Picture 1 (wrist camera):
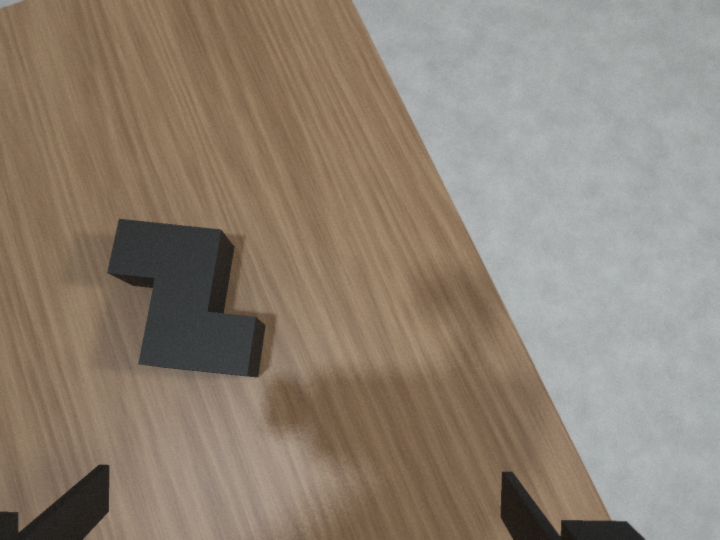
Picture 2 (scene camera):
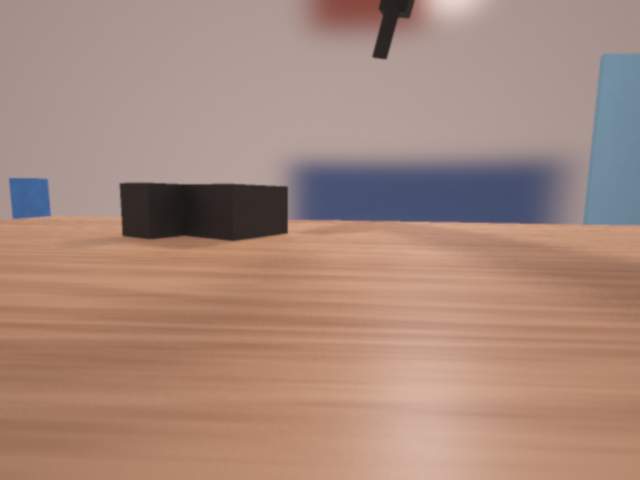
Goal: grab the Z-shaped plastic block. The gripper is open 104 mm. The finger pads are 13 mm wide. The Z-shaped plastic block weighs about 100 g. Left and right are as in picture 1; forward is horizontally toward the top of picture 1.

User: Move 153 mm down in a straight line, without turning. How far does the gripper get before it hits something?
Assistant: About 141 mm
